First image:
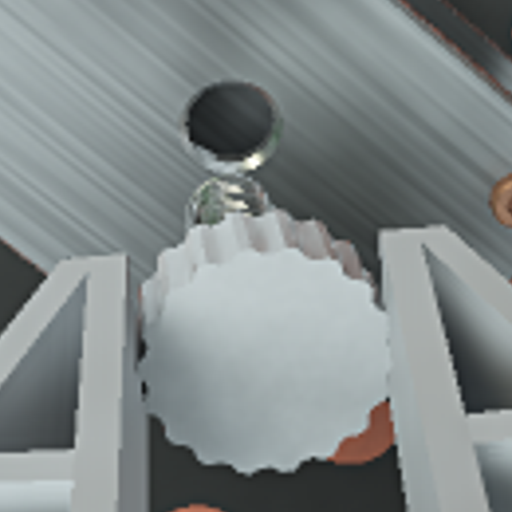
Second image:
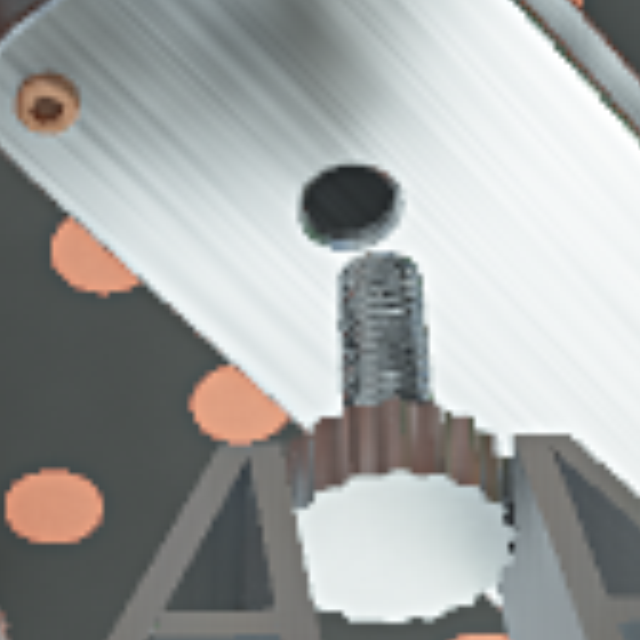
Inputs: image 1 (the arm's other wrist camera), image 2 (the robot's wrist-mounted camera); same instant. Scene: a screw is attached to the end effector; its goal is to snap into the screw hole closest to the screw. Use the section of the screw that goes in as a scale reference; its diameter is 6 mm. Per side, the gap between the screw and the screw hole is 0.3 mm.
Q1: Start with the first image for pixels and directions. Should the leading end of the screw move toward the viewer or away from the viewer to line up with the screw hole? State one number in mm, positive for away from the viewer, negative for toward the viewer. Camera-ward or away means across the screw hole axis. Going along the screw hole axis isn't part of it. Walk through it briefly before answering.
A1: The first image: tip at [228, 212], screw hole at [230, 127]
The second image: tip at [379, 280], screw hole at [350, 207]
Let g be the gap along the axis, d the offset away from the first image's camera, and s the offset to the right in the first image
s ≈ -0.9 mm
In the first image it looks 5.8 mm out along the axis: 0.45 g + 0.89 d + 0.01 s = 5.8
In the second image it looks 5.0 mm out along the axis: 0.58 g - 0.8 d - 0.13 s = 5.0
Solving: g = 10.3 mm, d = 1.3 mm
Final answer: -1.3

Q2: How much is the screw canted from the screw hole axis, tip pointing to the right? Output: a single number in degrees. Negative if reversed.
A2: -3

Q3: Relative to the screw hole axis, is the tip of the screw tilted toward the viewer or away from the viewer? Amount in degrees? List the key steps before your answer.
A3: Tip at [228, 212]
20 mm back along its center line: [261, 340]
If it were straight, that would be at [250, 380]
The difference has a component of 36.6 px toward the viewer
At about 13.98 px/mm, that's 36.6 / 13.98 = 2.6 mm
Its rear end leans asin(2.6 / 20) = 7° that way, so its tip points away from the viewer
Final answer: away, 7°

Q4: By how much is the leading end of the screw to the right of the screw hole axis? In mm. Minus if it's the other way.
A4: -0.9
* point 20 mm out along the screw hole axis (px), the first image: [250, 268]
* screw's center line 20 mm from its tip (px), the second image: [394, 510]
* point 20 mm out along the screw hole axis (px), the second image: [379, 388]
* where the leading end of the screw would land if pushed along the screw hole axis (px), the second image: [364, 192]
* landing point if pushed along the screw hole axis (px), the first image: [220, 144]

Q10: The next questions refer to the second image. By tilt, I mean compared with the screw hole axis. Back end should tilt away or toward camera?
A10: toward

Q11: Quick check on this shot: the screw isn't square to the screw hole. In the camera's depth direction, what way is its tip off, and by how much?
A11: Toward the camera, 7°
